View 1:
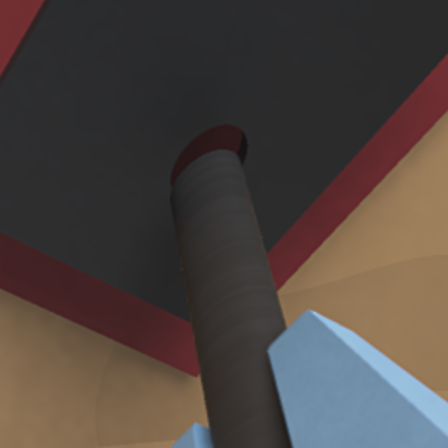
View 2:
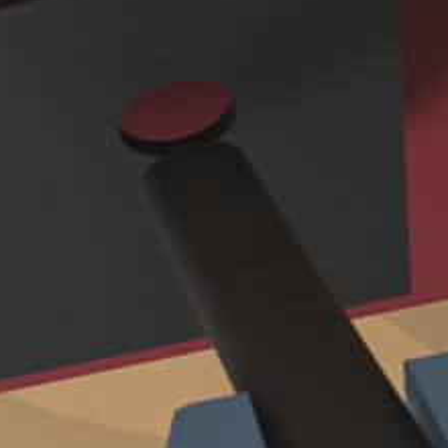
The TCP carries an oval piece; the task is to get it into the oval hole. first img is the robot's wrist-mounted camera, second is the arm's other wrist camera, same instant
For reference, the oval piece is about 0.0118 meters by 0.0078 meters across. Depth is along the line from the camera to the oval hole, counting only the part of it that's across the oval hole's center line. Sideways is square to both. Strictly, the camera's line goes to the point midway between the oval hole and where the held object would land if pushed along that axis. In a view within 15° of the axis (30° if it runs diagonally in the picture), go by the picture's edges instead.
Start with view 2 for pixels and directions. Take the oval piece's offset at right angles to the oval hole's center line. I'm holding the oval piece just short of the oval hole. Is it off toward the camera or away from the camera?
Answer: It's off away from the camera.
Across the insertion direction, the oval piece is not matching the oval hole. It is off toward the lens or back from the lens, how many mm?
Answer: Back from the lens, 2.7 mm.
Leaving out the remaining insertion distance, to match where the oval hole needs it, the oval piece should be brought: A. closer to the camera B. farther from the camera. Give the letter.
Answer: A
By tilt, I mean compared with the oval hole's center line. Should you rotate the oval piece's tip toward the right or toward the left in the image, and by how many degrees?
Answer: Toward the right, 7°
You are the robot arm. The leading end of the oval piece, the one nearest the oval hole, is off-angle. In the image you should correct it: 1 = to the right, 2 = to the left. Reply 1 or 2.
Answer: 1
